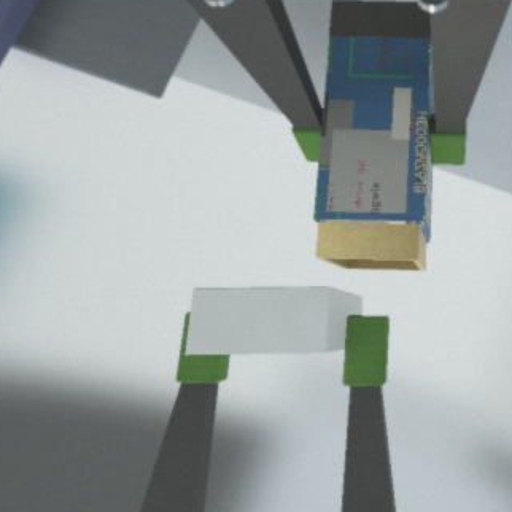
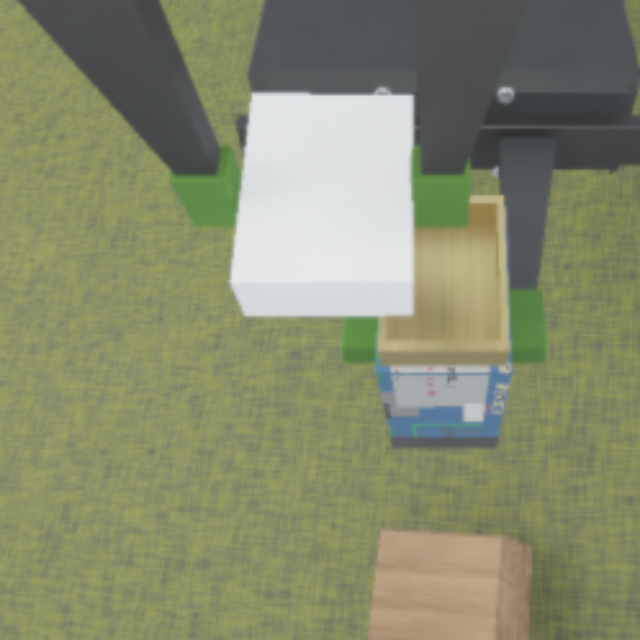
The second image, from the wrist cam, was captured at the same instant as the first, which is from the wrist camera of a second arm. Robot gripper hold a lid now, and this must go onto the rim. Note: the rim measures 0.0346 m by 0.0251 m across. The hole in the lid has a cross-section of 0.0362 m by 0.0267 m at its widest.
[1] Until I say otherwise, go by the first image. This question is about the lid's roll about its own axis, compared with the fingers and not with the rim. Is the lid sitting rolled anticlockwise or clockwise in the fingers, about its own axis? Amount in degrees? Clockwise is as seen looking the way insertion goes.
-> Anticlockwise, 1.2 degrees
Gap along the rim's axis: 8.1 mm
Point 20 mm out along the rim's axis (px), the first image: (372, 340)
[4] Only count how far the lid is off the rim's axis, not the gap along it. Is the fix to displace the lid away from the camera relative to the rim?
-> Yes
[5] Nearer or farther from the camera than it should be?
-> nearer
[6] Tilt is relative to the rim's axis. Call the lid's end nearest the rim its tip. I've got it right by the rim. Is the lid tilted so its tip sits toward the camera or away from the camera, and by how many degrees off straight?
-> Tip away from the camera, 1.7°
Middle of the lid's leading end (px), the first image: (290, 292)
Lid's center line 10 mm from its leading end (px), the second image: (329, 194)
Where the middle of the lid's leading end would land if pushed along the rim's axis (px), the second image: (339, 241)
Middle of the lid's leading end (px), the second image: (334, 222)
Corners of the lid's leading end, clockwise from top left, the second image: (264, 138), (412, 138), (412, 315), (245, 317)
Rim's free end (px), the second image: (443, 269)
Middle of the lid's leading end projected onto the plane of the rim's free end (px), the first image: (293, 261)
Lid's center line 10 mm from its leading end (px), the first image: (287, 332)
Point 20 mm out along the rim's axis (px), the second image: (443, 220)
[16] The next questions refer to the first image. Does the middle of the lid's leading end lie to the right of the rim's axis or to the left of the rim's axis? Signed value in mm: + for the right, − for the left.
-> -22.1
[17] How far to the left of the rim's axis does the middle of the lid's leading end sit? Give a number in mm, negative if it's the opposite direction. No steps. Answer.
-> 22.1
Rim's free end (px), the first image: (377, 265)
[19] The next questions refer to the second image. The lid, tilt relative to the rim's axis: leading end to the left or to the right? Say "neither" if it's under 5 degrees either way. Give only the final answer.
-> neither
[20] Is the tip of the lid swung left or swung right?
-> It's swung left.
